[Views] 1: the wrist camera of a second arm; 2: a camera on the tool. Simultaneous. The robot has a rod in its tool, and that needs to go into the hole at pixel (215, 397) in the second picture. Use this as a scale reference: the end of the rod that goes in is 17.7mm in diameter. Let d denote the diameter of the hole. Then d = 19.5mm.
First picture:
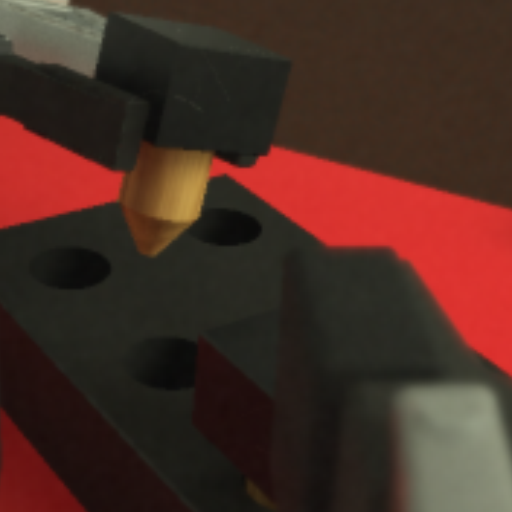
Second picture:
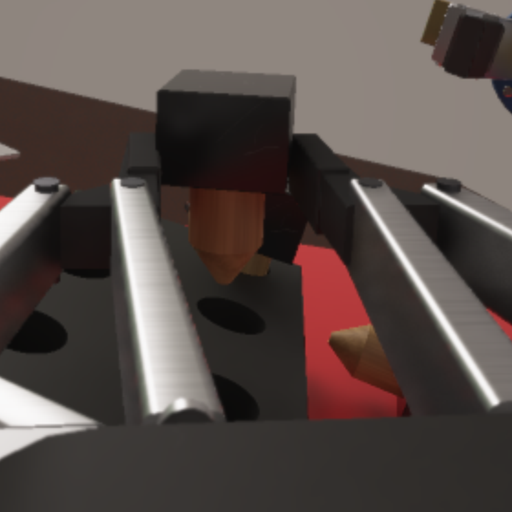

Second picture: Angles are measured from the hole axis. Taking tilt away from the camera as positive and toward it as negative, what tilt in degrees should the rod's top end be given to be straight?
+6°
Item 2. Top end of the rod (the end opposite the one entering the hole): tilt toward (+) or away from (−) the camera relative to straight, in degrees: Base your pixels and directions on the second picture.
6°
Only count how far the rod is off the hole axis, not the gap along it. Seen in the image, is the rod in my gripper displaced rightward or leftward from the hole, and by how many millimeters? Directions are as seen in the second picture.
Leftward, 6.6 mm
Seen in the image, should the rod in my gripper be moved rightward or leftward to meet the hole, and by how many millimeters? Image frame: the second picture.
Rightward, 6.6 mm
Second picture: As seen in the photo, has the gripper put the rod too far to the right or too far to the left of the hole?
It has put it too far to the left.
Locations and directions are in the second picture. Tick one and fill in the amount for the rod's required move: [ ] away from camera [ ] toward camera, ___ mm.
Toward camera, 24.3 mm
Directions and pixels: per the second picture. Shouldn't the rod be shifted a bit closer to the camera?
Yes
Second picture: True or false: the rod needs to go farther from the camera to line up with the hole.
False
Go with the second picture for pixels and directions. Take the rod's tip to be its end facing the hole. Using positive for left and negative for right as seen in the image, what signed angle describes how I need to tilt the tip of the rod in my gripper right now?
15°
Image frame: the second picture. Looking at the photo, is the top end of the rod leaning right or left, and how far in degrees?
Left, 15°
